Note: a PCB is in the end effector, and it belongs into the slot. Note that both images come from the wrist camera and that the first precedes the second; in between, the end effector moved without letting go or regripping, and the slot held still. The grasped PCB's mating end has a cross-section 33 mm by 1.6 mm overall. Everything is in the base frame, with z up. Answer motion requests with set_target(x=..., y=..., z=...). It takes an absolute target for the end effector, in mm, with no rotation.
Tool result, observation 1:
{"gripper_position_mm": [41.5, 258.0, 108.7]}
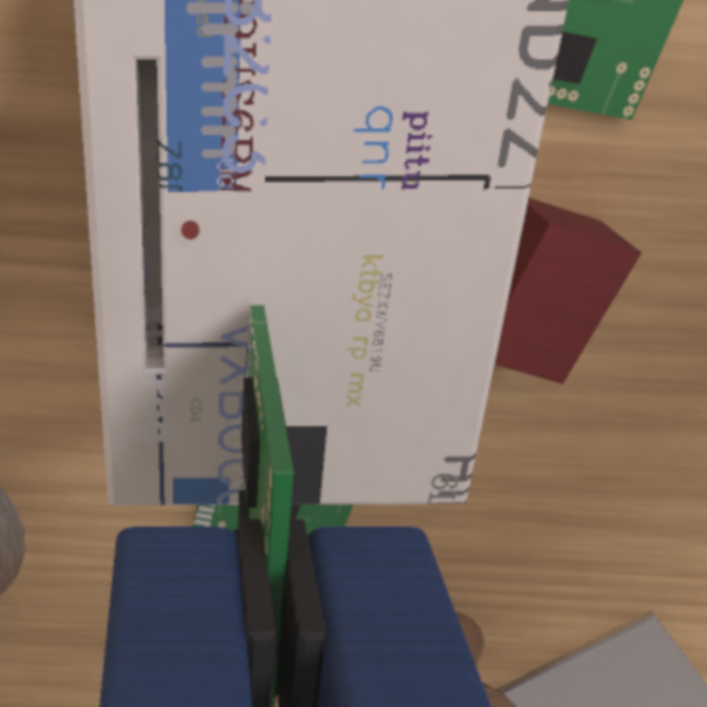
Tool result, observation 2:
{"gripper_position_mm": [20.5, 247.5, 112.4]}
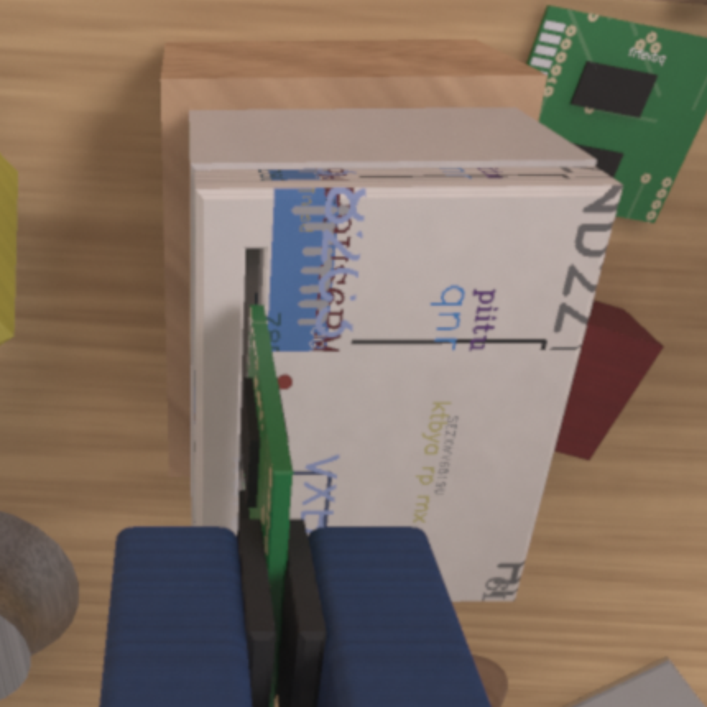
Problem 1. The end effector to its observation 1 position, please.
set_target(x=41.5, y=258.0, z=108.7)
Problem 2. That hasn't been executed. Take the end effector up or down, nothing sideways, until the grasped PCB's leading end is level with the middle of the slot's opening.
set_target(x=20.5, y=247.5, z=107.9)
